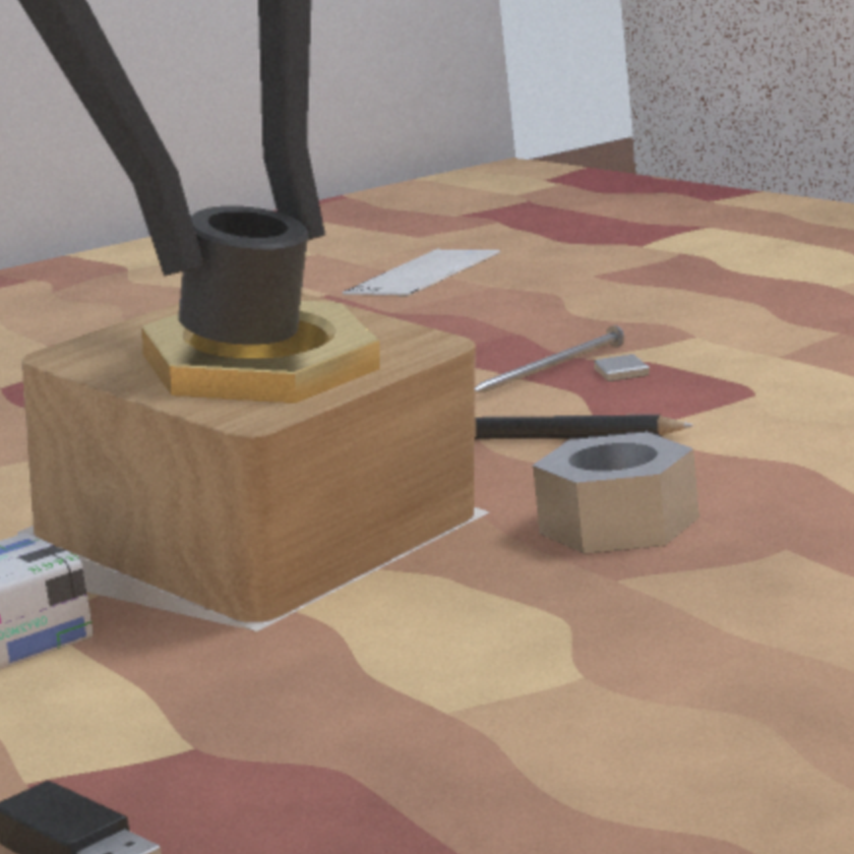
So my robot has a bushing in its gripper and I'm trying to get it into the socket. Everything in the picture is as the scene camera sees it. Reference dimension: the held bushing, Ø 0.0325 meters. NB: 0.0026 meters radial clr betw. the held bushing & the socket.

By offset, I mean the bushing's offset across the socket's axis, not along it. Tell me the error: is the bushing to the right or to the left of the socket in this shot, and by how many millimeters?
To the left, 5.7 millimeters
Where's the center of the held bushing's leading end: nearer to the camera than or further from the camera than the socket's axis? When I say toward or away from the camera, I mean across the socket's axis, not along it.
nearer
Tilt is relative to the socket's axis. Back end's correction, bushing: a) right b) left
b
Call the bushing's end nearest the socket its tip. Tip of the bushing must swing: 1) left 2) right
2
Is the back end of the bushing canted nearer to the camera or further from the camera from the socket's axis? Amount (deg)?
nearer, 2 deg
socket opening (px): (259, 332)
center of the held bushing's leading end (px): (238, 322)
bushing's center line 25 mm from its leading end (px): (246, 234)
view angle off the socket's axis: 71 deg
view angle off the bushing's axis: 69 deg
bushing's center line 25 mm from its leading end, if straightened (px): (235, 233)
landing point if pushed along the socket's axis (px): (238, 335)
